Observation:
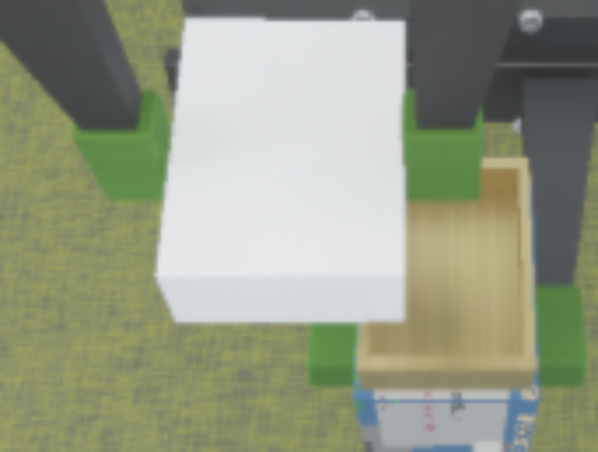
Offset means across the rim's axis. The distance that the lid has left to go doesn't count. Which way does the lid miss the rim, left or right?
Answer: left
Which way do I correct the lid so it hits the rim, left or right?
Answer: right
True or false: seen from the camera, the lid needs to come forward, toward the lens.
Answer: True
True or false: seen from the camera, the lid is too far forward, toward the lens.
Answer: False
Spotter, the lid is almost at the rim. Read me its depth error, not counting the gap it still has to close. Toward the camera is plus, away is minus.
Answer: -9.2 mm
